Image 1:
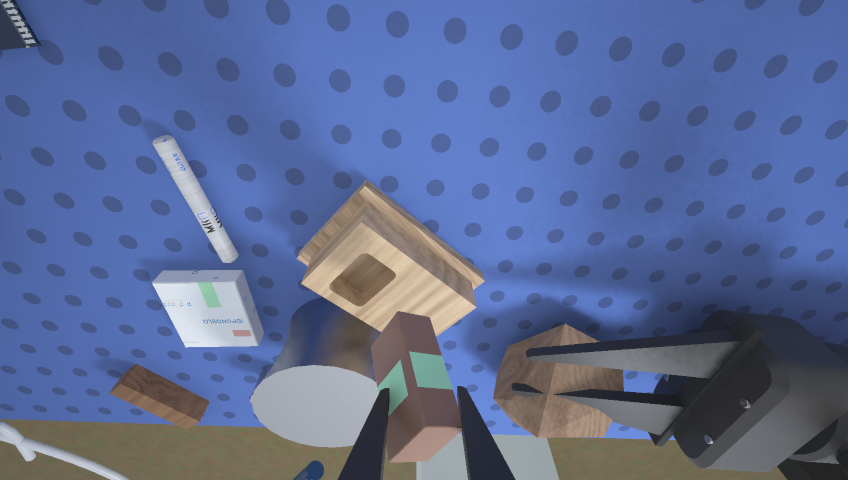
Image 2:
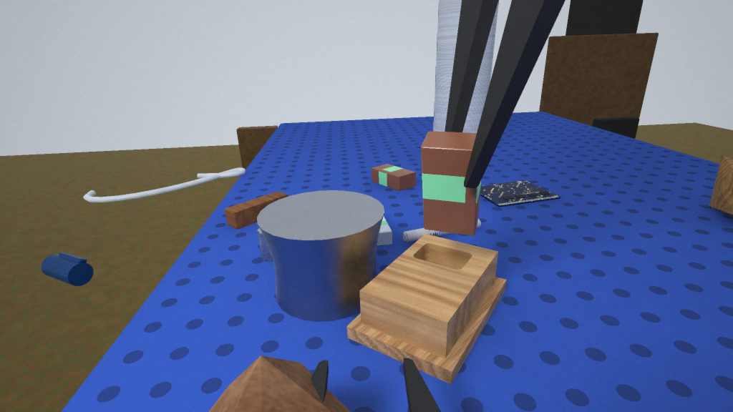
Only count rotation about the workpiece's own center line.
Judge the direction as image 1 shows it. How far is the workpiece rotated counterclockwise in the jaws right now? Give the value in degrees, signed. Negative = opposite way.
-32

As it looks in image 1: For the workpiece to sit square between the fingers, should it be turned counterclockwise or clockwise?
counterclockwise
